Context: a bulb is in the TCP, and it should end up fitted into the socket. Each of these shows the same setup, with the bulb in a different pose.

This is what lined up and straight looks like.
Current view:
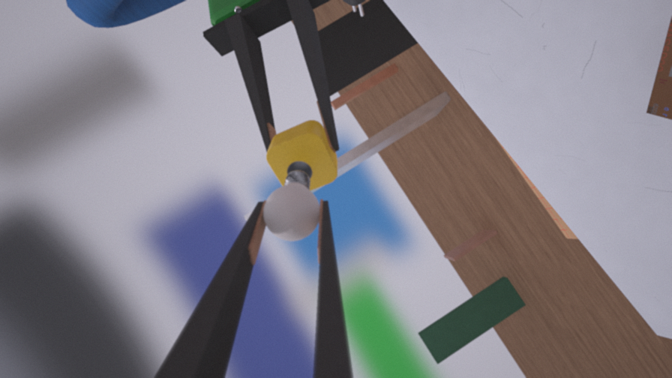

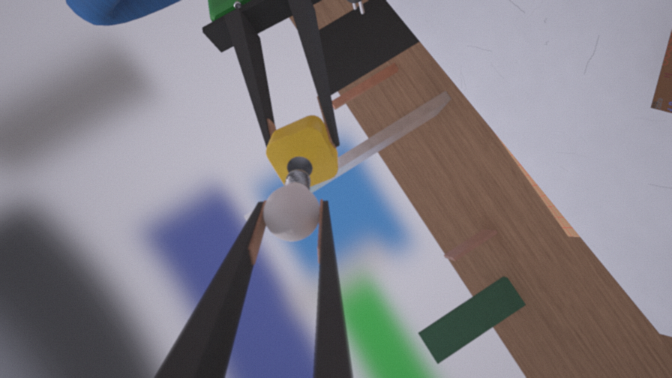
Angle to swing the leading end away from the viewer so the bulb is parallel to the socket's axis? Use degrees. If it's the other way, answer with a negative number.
1.3

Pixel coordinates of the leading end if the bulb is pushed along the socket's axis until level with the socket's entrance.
(299, 172)

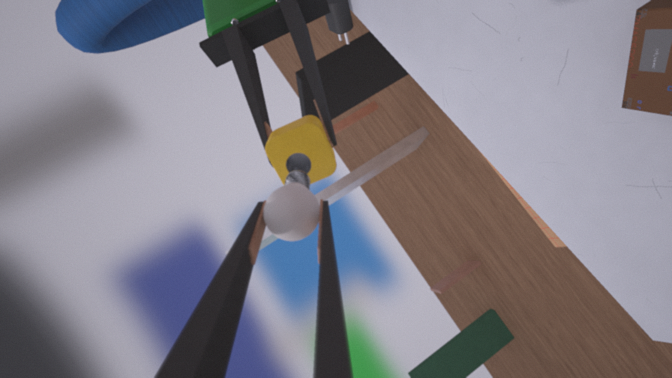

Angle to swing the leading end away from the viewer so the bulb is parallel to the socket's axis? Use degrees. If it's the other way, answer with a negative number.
7.0

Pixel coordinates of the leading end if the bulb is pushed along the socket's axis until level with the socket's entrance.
(298, 173)

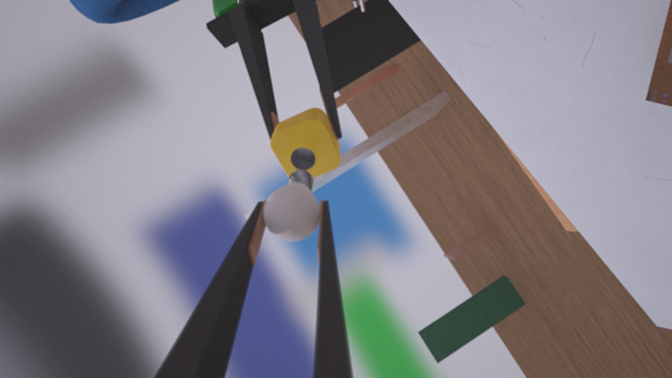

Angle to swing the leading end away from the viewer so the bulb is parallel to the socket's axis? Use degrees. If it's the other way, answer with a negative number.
2.4

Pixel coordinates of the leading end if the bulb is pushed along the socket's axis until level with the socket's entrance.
(303, 166)

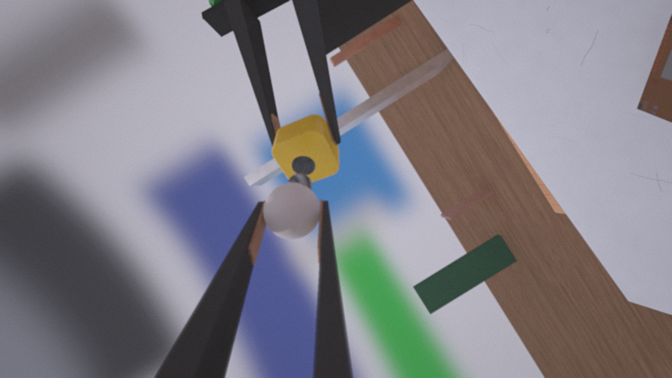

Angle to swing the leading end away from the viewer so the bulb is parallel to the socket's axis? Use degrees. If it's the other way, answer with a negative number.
-13.0

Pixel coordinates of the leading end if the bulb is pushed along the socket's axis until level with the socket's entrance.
(302, 162)

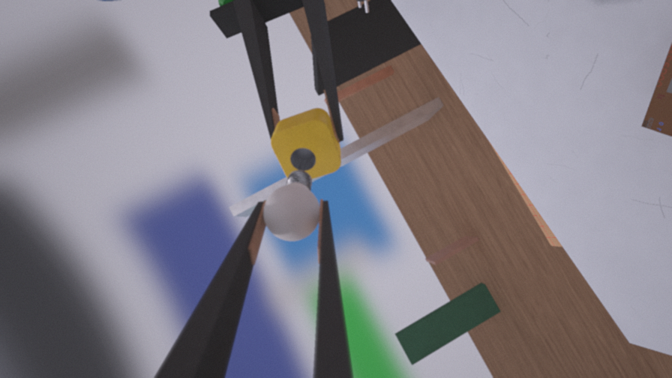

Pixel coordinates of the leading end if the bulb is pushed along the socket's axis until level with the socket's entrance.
(301, 169)
